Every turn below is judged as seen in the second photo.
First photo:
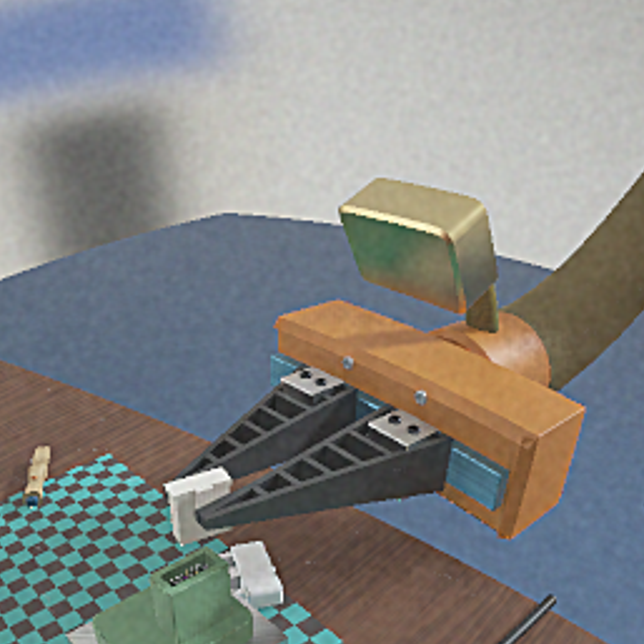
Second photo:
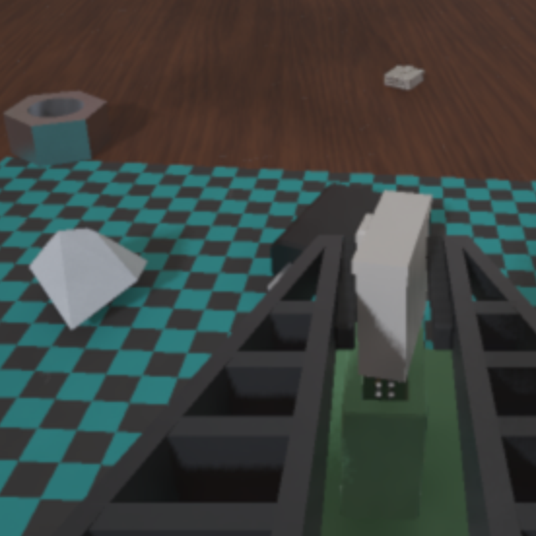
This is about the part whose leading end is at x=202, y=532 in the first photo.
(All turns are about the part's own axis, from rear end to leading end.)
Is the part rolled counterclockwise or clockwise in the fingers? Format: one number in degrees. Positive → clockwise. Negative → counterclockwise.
12
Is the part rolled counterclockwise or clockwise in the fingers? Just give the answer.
clockwise
